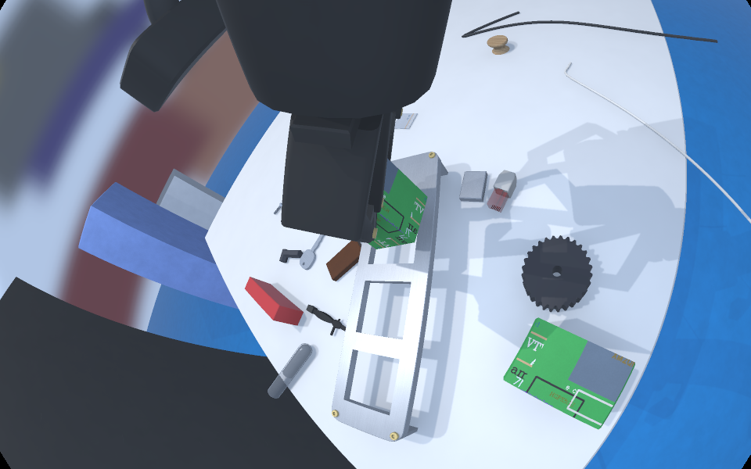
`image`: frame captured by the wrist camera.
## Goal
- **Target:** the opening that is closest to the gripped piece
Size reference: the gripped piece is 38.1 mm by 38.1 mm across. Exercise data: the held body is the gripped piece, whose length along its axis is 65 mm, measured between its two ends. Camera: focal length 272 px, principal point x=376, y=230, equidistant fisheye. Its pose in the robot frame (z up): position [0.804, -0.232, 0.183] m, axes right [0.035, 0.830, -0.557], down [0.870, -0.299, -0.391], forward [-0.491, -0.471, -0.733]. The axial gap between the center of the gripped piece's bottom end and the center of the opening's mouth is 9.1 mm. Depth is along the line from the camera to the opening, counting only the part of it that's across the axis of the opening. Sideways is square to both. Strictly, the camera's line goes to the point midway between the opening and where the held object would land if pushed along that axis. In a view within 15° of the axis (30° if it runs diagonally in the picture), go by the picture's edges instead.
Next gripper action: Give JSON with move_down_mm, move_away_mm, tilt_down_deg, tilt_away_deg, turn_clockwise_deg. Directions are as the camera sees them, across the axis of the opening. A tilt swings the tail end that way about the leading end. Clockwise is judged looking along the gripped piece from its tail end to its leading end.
{"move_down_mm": 12.5, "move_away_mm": 6.0, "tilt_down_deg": 1, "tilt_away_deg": -18, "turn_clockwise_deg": -2}

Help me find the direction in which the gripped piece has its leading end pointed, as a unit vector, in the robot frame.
[0.25, 0.19, -0.95]

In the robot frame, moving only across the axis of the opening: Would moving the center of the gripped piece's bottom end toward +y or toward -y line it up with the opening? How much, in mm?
-y, 13.4 mm

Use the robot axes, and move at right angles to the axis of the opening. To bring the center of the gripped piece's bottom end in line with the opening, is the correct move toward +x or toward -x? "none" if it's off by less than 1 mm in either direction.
+x

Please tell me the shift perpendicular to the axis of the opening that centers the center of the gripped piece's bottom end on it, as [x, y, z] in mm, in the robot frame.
[3.4, -13.4, 0.0]

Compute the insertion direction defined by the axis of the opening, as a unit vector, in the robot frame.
[0.00, 0.00, -1.00]

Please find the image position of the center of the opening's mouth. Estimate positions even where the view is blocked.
x=393, y=238

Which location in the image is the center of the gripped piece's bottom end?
x=402, y=224

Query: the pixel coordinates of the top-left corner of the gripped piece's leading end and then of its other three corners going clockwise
x=392, y=210, x=426, y=199, x=414, y=242, x=379, y=248

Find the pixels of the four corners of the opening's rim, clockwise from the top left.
x=376, y=217, x=419, y=212, x=413, y=263, x=368, y=264

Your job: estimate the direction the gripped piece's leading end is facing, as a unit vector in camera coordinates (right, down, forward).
[0.70, 0.53, 0.48]

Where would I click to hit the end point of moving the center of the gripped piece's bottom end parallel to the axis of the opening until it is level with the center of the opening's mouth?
x=408, y=229

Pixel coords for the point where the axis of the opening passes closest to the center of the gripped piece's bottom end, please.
x=387, y=234

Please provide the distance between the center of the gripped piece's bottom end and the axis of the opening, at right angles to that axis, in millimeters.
13.8 mm
